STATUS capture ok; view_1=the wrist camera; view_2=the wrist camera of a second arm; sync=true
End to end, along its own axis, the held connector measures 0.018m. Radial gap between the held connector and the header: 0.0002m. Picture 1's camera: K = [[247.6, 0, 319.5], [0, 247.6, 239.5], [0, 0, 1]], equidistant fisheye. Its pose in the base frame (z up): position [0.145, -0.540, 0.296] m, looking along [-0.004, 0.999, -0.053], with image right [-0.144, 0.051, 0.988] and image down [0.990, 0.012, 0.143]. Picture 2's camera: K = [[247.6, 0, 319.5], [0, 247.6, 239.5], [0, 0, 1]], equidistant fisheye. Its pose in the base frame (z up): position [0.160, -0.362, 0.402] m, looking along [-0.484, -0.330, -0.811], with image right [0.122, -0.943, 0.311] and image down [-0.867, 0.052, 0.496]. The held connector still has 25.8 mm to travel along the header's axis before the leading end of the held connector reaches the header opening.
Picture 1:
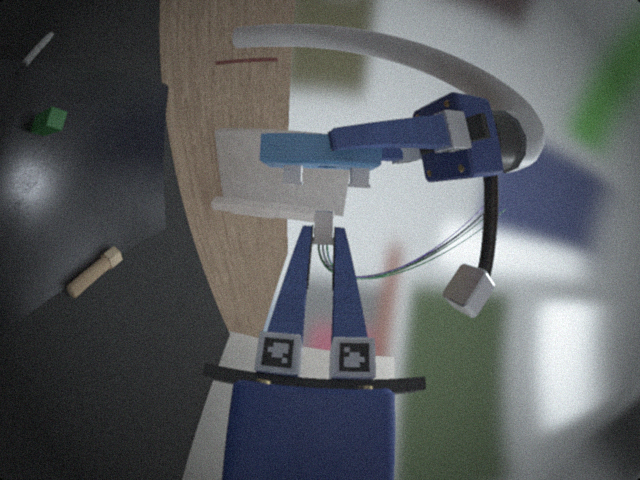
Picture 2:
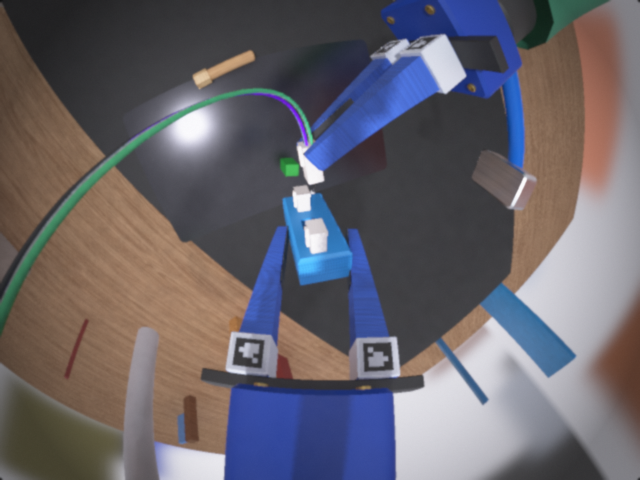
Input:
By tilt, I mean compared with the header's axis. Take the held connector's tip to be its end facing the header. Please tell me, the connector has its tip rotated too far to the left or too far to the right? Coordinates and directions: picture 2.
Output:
Too far to the right.
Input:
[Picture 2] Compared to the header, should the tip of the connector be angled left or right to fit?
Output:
Left.
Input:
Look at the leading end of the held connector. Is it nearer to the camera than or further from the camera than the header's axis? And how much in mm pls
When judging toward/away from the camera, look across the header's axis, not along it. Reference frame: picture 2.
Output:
Further, 1 mm
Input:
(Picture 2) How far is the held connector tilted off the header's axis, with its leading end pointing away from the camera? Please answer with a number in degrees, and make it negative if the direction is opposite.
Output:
+1.0
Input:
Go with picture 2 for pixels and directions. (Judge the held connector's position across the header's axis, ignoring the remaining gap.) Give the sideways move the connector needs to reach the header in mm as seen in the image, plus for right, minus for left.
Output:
-4 mm
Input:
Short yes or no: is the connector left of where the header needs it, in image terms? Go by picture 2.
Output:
No
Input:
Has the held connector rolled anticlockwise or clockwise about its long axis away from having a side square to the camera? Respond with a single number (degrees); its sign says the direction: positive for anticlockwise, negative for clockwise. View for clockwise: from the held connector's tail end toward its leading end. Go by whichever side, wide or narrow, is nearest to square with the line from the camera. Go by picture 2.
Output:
+10.3
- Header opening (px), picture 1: [326, 167]
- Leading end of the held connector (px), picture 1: [324, 211]
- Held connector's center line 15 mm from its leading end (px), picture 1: [323, 237]
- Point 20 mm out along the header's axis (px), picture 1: [325, 201]
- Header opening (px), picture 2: [309, 223]
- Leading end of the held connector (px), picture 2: [314, 179]
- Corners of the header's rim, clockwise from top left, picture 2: [300, 219], [314, 217], [318, 228], [303, 230]
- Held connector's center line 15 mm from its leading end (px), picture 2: [309, 150]
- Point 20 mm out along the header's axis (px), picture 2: [307, 190]
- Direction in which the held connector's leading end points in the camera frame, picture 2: [0.14, 0.77, 0.62]
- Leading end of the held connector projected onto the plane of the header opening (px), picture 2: [315, 222]
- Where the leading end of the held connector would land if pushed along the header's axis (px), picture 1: [326, 166]
